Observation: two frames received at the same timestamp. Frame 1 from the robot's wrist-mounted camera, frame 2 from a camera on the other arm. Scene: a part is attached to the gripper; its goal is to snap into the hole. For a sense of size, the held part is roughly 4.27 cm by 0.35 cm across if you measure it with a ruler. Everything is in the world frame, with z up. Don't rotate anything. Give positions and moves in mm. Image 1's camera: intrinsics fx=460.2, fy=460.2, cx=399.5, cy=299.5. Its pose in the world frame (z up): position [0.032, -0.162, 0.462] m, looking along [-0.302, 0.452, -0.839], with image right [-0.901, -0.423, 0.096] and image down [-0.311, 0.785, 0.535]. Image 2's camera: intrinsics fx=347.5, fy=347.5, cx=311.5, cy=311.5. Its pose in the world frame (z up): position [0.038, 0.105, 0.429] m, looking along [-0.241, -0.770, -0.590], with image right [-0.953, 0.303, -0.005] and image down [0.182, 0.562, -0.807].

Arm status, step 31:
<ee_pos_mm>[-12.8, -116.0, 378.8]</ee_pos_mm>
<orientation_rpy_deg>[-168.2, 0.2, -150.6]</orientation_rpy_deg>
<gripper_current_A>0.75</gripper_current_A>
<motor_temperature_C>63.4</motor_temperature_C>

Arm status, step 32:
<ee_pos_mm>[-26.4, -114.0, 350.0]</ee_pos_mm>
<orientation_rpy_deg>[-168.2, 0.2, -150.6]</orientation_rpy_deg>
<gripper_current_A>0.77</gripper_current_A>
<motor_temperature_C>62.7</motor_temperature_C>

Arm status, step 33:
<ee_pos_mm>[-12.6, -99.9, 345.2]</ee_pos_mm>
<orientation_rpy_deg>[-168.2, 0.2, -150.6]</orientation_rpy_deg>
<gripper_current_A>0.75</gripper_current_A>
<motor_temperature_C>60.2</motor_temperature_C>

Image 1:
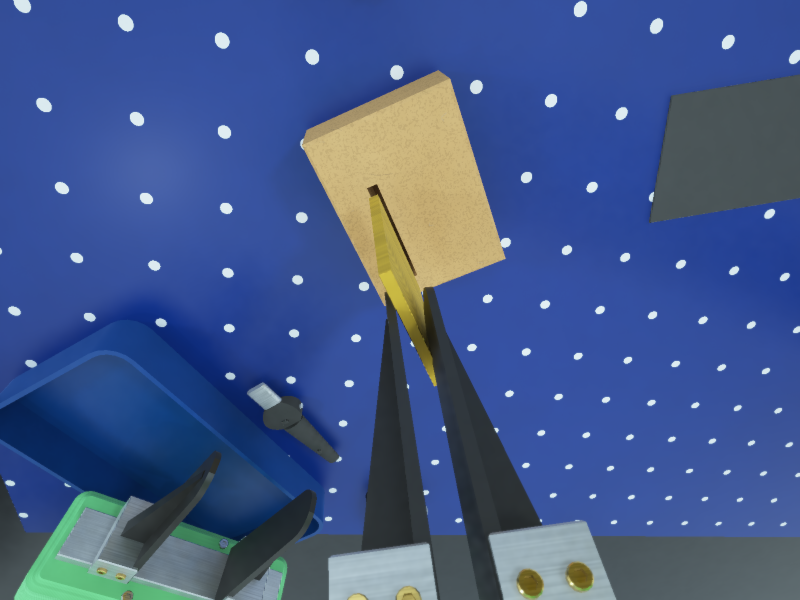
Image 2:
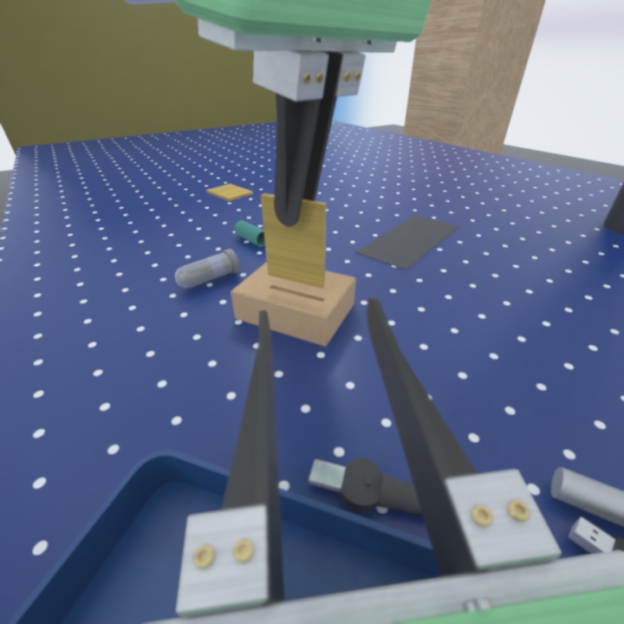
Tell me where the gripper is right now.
[-12.6, -99.9, 345.2]
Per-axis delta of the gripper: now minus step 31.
[0.2, 16.1, -33.6]
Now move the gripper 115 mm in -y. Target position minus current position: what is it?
[0.0, -115.0, 0.0]
